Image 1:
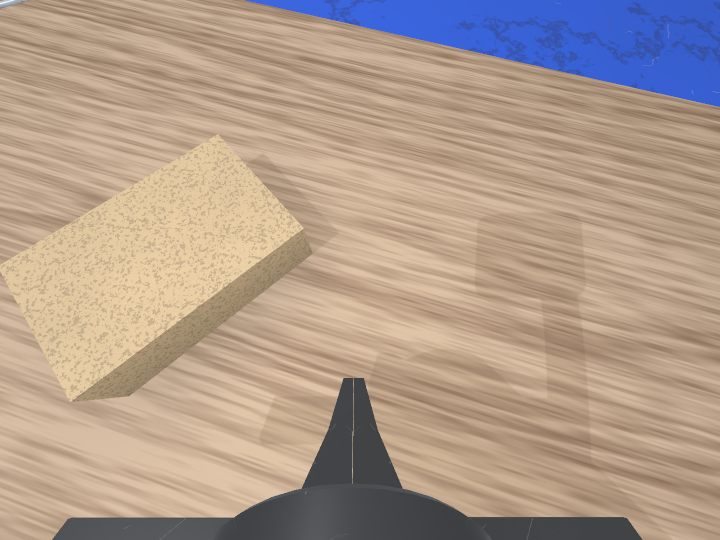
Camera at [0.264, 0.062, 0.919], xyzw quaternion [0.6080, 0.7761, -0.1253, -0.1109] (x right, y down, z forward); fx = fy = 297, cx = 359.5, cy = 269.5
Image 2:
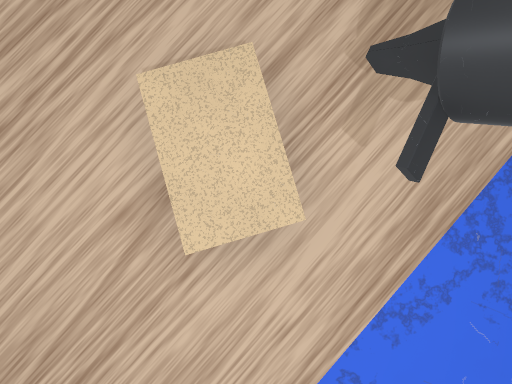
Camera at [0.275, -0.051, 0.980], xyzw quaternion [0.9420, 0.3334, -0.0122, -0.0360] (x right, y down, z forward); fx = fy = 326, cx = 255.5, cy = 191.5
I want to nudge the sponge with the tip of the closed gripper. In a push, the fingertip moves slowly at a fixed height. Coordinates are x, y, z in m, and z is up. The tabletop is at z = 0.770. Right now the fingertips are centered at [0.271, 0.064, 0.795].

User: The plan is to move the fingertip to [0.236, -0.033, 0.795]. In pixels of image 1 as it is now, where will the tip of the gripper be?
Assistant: [160, 254]

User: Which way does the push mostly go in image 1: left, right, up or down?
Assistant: left

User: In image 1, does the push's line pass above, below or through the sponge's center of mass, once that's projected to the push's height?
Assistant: Through it

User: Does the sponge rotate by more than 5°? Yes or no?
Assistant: No
